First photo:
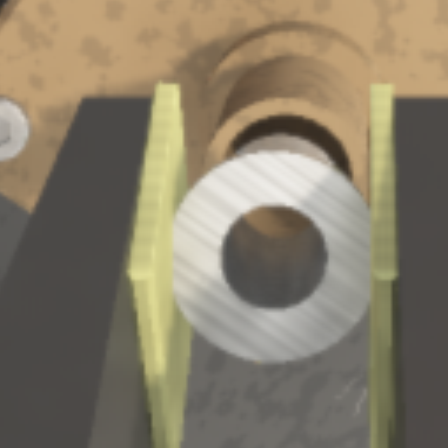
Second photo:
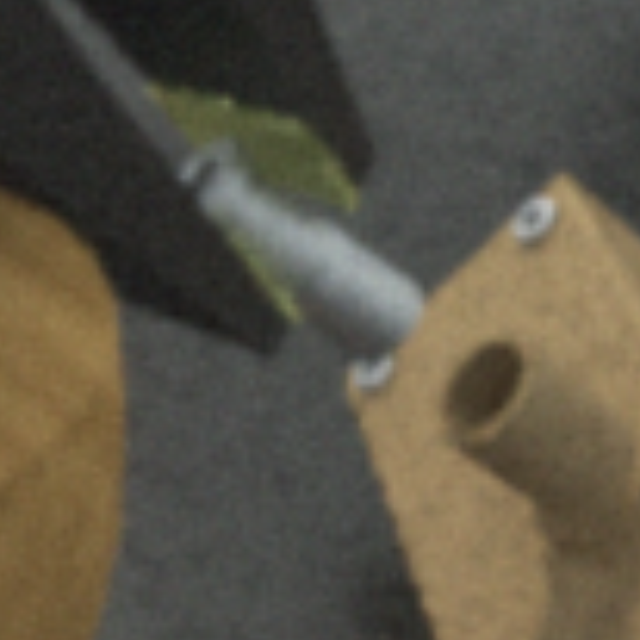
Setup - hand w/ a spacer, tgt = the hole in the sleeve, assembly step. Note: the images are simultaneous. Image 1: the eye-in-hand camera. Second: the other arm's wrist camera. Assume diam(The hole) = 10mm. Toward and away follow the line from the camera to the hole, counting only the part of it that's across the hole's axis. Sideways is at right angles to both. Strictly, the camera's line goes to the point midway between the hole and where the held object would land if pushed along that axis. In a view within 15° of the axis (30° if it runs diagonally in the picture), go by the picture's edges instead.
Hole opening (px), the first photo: [285, 178]
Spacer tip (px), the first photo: [280, 196]
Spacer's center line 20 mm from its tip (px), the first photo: [274, 247]
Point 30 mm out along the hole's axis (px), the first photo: [262, 327]
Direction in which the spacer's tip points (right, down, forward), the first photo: [-0.03, -0.06, 1.00]
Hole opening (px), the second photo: [482, 386]
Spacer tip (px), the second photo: [392, 325]
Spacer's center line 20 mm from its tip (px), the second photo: [222, 205]
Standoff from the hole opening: 10.9 mm
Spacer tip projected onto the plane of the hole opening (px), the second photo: [470, 383]
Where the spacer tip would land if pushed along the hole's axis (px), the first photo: [287, 153]
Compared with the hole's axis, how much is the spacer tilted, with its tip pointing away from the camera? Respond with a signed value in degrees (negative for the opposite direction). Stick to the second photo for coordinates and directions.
-8.9
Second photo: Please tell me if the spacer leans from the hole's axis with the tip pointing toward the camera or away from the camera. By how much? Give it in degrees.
Toward, 8.9 deg
